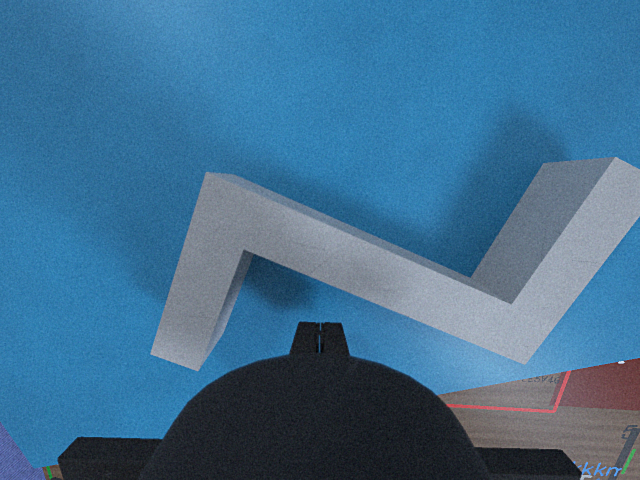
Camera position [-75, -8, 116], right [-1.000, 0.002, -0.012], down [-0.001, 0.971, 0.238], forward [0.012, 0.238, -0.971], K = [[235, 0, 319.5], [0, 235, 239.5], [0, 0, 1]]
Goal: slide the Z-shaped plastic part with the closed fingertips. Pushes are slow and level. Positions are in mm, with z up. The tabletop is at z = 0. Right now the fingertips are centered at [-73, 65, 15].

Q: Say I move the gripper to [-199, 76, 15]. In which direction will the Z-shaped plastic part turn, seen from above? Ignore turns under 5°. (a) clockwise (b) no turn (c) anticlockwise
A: b

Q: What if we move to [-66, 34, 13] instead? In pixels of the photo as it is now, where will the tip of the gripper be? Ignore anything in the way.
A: [304, 273]

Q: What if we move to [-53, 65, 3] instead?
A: [282, 321]

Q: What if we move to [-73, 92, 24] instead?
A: [319, 395]
